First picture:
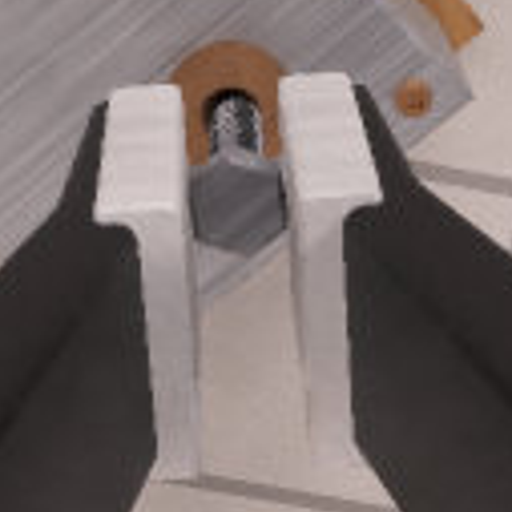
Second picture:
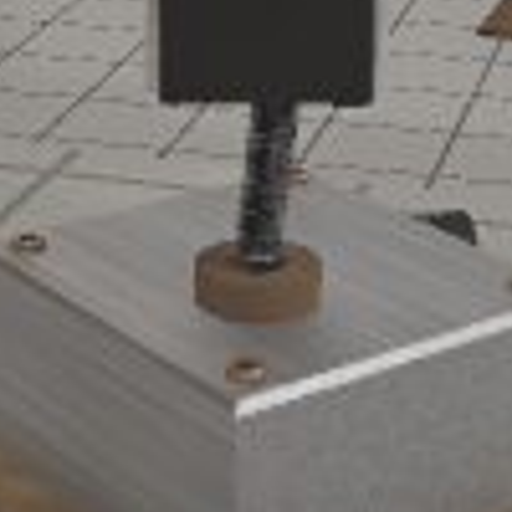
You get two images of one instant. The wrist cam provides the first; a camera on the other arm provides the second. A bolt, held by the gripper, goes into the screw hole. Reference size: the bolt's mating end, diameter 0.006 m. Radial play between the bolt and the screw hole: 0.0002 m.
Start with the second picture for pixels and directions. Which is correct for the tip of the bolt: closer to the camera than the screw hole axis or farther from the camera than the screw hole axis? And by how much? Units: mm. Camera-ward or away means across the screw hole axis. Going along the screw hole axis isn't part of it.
Closer, 0.6 mm

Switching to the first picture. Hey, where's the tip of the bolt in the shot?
(236, 122)

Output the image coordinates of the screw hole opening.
(230, 116)

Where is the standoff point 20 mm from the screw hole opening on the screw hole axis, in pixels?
(236, 189)

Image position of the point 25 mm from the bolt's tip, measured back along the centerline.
(237, 192)

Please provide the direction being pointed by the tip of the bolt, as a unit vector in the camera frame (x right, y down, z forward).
[0.01, -0.16, 0.99]

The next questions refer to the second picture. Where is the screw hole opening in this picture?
(258, 261)

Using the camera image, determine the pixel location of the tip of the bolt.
(256, 251)

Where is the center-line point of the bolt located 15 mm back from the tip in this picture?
(272, 131)

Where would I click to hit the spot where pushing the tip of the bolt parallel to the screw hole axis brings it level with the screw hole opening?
(256, 263)

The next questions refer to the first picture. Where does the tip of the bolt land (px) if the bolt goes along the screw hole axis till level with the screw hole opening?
(236, 117)
